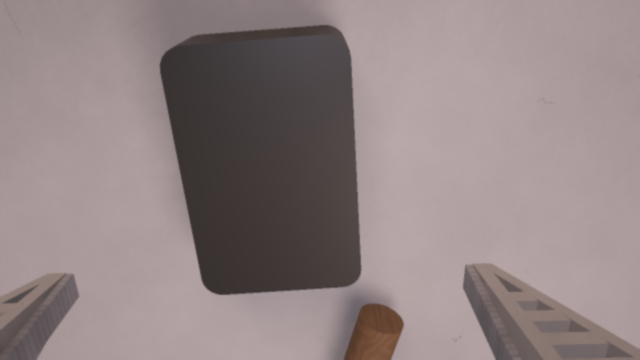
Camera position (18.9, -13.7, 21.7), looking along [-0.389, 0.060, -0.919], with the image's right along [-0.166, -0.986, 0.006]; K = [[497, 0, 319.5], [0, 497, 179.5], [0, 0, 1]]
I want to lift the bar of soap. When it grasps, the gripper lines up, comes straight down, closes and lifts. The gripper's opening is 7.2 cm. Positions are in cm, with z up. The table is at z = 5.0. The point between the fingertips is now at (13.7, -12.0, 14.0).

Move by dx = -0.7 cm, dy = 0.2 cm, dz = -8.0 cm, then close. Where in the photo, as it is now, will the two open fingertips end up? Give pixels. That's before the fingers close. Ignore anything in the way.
(181, 163) and (393, 158)

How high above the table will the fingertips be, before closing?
1.0 cm

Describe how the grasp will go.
It's held firmly, and lifts cleanly.
